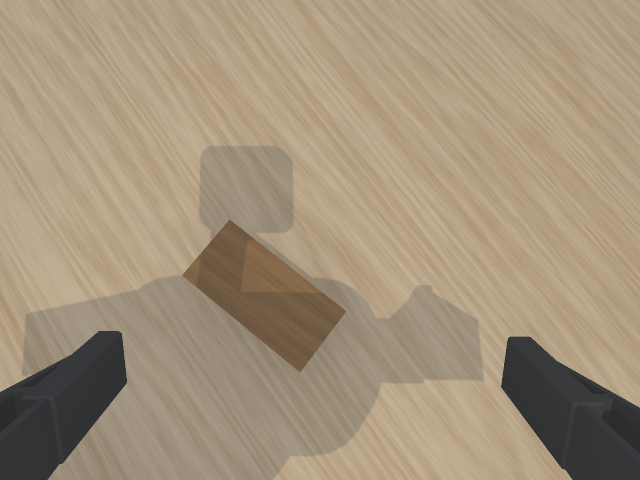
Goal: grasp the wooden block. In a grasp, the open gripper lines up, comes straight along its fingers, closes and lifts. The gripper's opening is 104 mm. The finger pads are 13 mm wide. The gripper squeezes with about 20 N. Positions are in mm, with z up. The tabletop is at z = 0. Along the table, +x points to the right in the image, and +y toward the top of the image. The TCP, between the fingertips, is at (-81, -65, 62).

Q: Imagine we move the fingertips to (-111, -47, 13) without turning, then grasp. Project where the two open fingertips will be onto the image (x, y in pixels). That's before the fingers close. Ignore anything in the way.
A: (110, 302) and (369, 305)

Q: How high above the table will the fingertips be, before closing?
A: 13 mm

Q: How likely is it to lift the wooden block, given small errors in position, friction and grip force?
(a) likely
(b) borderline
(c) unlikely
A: a
